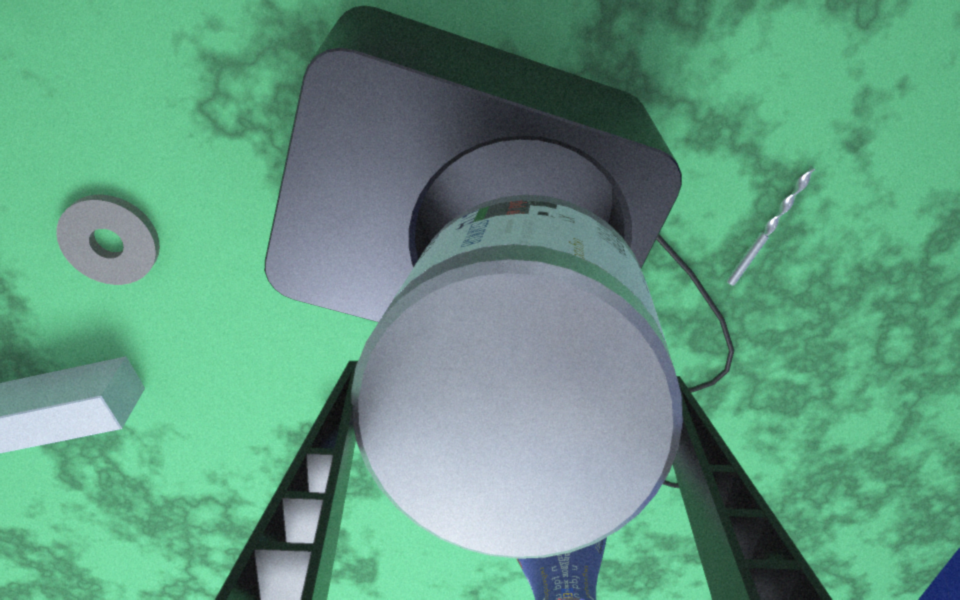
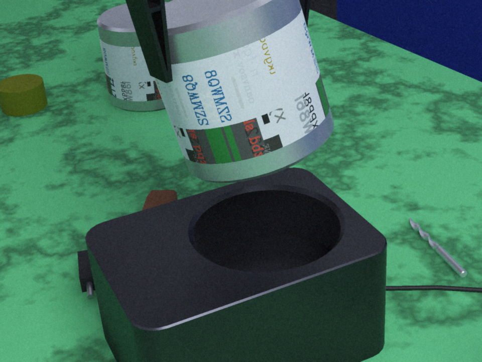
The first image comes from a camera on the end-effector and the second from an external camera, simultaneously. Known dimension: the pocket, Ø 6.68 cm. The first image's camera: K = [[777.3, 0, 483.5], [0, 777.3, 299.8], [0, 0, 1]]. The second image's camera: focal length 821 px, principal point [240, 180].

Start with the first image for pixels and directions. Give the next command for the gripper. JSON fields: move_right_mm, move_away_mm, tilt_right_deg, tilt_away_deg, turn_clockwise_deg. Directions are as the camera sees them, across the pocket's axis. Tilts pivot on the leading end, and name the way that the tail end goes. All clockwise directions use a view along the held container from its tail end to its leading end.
{"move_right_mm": 0.0, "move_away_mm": 0.0, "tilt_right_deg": 5, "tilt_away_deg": 14, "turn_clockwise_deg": 0}
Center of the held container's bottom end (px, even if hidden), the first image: [527, 310]
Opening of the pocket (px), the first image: [520, 243]
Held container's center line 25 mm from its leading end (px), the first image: [523, 345]
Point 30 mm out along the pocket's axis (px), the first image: [525, 292]
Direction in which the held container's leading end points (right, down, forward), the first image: [0.10, -0.32, 0.94]
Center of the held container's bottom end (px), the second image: [261, 147]
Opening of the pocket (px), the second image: [266, 224]
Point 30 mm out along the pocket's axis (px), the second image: [262, 166]
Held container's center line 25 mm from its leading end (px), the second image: [243, 93]
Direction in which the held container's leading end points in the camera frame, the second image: [0.30, 0.86, 0.40]
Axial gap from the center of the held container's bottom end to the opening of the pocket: 39.7 mm
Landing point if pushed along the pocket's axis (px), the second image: [266, 224]
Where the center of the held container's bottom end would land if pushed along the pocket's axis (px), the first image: [520, 243]
